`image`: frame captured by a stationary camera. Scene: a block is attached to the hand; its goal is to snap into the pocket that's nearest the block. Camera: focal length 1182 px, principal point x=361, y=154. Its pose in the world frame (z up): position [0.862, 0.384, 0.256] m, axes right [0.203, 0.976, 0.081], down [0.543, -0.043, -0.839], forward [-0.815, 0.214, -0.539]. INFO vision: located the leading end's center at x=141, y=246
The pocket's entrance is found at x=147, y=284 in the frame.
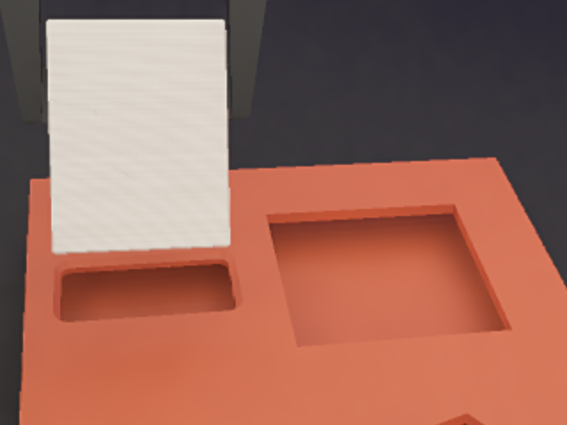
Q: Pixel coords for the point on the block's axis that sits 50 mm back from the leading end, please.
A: x=137, y=73

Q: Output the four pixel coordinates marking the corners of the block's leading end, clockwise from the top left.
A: x=56, y=246, x=220, y=239, x=228, y=246, x=54, y=254

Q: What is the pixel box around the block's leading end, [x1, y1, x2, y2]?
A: [54, 239, 228, 254]

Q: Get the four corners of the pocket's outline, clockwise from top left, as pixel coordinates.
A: x=60, y=263, x=227, y=253, x=237, y=305, x=60, y=318

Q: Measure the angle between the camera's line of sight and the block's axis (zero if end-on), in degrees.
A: 84 degrees

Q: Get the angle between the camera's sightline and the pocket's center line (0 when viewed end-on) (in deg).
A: 51 degrees

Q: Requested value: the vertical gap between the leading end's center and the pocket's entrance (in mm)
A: 27 mm

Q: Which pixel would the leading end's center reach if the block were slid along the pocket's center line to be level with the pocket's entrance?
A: x=143, y=319

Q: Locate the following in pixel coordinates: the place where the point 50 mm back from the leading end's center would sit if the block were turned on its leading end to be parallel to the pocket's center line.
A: x=137, y=96

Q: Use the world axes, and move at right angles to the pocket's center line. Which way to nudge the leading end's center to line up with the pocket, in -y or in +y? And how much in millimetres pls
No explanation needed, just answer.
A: +y, 2 mm

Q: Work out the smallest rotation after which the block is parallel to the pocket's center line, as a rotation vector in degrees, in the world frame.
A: [1, 31, 0]

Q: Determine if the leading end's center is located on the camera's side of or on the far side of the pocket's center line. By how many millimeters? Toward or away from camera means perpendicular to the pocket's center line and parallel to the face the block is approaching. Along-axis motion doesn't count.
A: camera's side, 16 mm

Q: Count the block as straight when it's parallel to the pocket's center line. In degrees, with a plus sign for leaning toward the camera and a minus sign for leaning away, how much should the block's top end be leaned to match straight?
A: +31°

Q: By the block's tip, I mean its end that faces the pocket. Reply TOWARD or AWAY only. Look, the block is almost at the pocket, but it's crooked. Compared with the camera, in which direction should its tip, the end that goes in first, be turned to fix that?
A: AWAY

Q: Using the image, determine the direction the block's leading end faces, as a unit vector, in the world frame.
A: [0.52, -0.02, -0.85]

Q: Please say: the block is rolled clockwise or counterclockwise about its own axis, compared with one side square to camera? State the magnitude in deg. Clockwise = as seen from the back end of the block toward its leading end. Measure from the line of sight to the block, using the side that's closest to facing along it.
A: counterclockwise, 2 degrees

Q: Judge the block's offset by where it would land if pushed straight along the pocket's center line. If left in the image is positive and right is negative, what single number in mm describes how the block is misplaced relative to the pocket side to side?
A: +2 mm

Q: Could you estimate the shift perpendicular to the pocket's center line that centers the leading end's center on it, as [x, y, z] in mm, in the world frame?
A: [-16.2, 2.2, 0.0]
